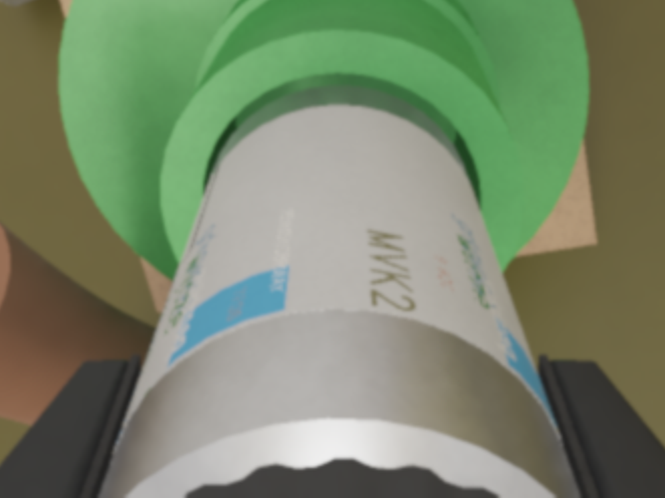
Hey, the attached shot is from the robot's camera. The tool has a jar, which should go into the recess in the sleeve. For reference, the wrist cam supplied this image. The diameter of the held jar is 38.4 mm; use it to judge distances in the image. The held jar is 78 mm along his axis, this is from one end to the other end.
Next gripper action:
It's lined up and straight, so slide it straight in.
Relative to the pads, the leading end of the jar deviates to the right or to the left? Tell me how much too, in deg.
Left, 0.1°
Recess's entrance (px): (341, 203)
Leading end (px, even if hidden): (339, 201)
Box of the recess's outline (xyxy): [203, 73, 481, 322]
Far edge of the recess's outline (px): (333, 322)
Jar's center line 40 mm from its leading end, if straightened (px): (325, 406)
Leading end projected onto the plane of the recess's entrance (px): (339, 195)
